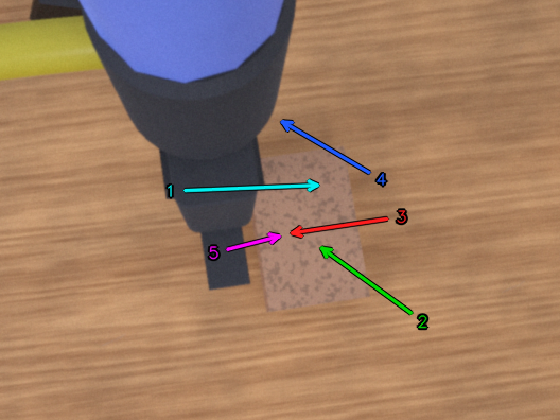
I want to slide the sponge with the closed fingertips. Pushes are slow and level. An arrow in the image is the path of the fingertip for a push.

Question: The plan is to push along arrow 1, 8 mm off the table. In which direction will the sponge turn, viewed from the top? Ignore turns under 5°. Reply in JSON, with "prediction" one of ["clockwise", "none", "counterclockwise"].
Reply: {"prediction": "clockwise"}

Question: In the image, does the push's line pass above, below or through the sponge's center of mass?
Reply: Above it

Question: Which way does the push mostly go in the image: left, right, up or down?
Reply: right

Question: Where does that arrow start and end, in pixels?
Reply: From (185, 190) to (317, 185)
